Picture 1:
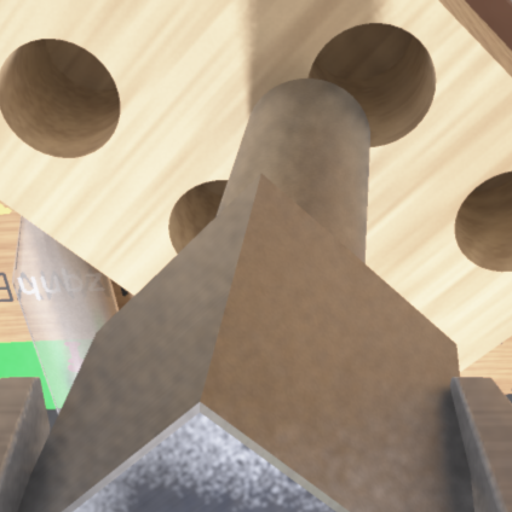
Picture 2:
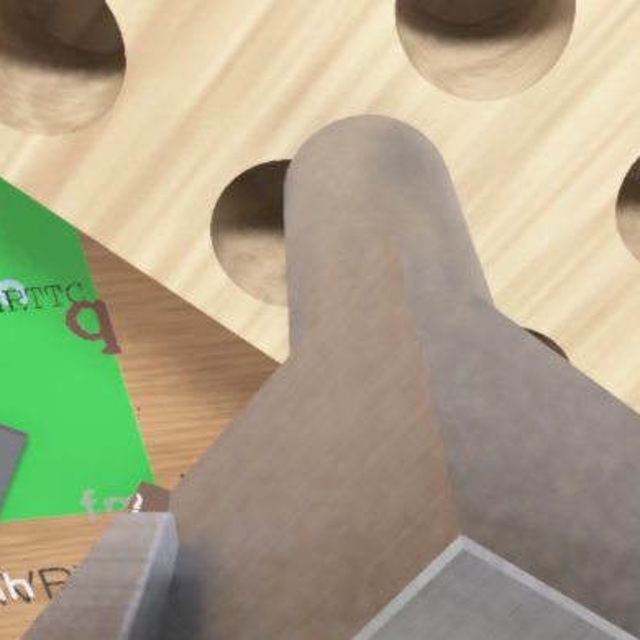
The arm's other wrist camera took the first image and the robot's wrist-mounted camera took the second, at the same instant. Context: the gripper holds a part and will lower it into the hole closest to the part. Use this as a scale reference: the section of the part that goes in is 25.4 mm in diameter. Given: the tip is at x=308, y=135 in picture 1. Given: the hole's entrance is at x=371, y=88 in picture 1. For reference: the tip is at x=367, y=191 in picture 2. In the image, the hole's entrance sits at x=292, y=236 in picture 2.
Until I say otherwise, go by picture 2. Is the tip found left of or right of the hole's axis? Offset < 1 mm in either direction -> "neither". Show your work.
Tip at x=367, y=191, hole at x=292, y=236
Gap along the axis ≈ 3.5 mm
Pushed straight in, it lands at x=367, y=182
Its miss has a component of 70.2 px right
Scale that way ≈ 6.42 px/mm
Offset = 70.2 / 6.42 = 10.9 mm
Final answer: right

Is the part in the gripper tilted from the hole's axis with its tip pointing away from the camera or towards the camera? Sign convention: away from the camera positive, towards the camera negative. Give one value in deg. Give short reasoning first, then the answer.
If it were straight, the part would be seen about 24° from end-on
It's seen about 23° from end-on
Its back end leans 24 - 23 = 1° towards the camera, so its tip points away from the camera
Final answer: 1

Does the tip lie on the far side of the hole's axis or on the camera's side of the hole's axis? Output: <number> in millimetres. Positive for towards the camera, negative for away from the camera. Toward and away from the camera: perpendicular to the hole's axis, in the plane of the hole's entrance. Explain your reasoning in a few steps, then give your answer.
Picture 2: tip at x=367, y=191, hole at x=292, y=236
Picture 1: tip at x=308, y=135, hole at x=371, y=88
Let g be the gap along the axis, d the offset away from picture 2's camera, and s the offset to the right in picture 2
s ≈ 10.9 mm
In picture 2 it looks -8.5 mm out along the axis: 0.44 g + 0.9 d - 0.06 s = -8.5
In picture 1 it looks 6.3 mm out along the axis: 0.36 g - 0.86 d - 0.36 s = 6.3
Solving: g = 3.5 mm, d = -10.4 mm
Final answer: 10.4
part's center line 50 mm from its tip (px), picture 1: x=284, y=265
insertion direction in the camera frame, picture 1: [0.05, -0.60, 0.80]
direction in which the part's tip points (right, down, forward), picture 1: [0.14, -0.60, 0.79]
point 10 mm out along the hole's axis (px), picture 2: x=288, y=265
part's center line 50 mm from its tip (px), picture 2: x=399, y=363
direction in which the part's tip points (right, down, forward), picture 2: [-0.14, -0.58, 0.80]
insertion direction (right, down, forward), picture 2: [-0.05, -0.59, 0.80]
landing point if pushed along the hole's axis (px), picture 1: x=308, y=128
